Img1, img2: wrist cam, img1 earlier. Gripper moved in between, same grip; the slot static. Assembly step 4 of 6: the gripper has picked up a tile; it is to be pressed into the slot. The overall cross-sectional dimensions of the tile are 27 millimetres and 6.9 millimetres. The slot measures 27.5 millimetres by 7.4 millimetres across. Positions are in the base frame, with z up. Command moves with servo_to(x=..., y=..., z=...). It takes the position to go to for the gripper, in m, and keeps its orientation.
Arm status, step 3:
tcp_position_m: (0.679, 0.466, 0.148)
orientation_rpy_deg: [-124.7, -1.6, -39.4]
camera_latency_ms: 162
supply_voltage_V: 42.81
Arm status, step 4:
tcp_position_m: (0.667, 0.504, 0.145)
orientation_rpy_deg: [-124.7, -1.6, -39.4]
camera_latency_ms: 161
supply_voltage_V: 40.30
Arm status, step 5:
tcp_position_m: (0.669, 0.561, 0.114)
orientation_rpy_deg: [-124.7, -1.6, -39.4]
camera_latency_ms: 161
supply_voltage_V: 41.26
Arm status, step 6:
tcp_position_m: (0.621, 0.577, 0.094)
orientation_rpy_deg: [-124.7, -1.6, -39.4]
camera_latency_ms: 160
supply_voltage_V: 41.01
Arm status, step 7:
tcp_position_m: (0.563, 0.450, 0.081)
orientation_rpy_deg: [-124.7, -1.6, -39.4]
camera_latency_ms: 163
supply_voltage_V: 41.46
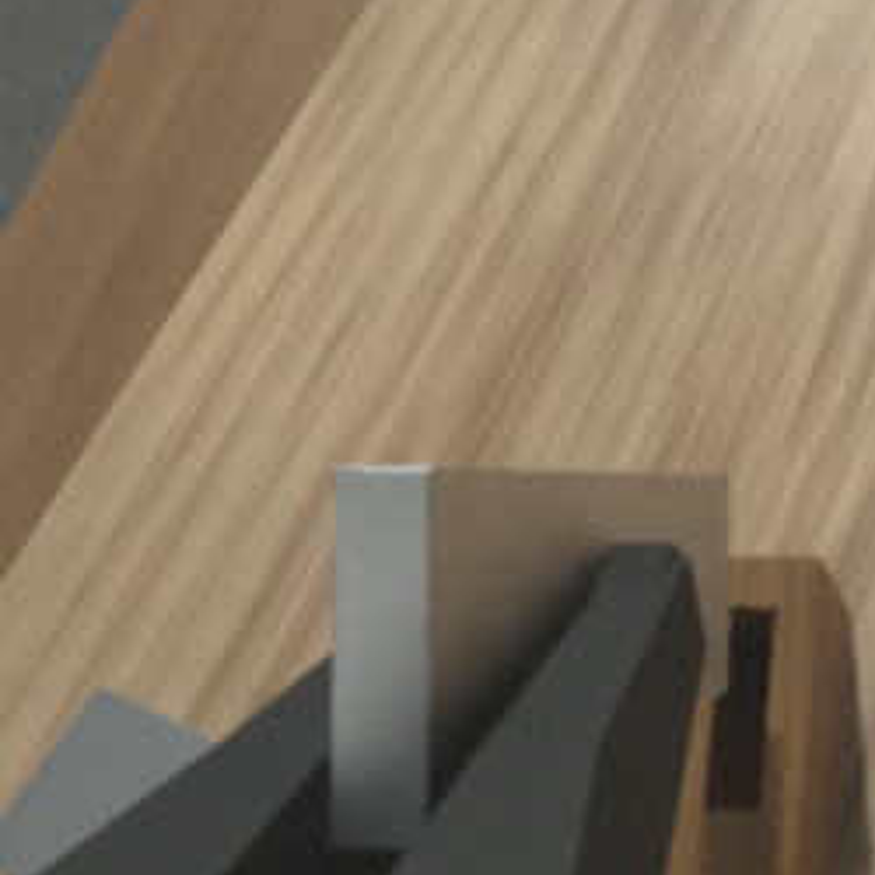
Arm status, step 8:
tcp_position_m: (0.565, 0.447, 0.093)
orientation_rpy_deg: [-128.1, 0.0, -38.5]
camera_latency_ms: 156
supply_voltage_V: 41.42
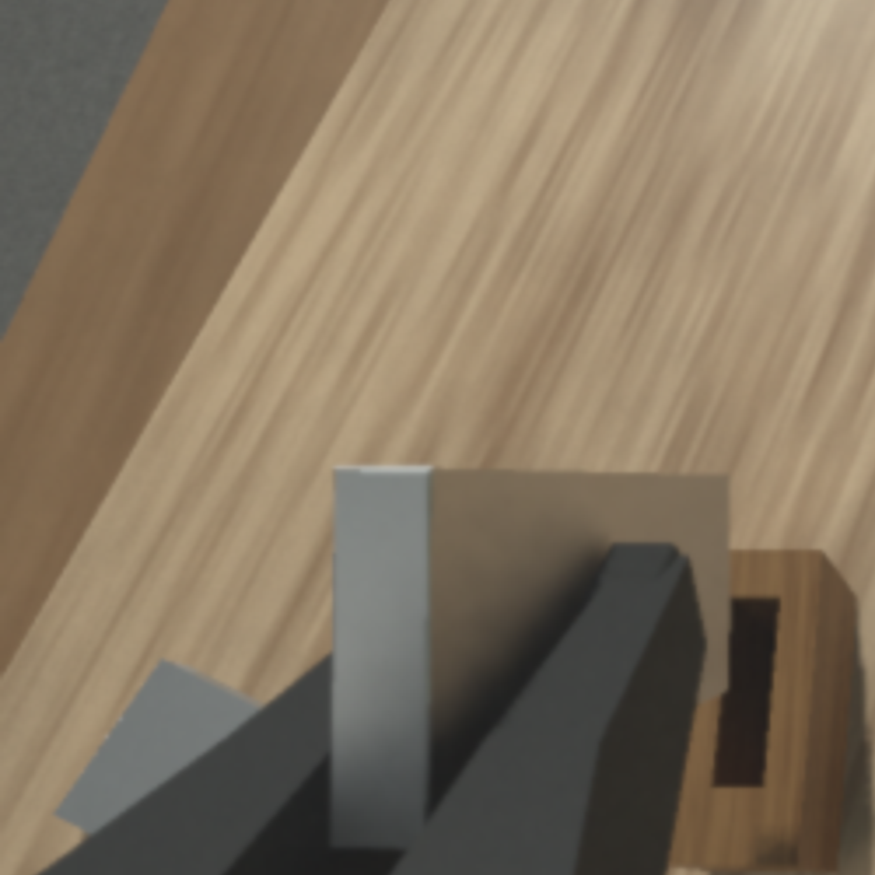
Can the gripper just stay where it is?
servo_to(x=0.565, y=0.447, z=0.093)
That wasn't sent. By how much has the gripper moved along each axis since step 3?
(-0.114, -0.019, -0.055)
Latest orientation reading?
[-128.1, 0.0, -38.5]
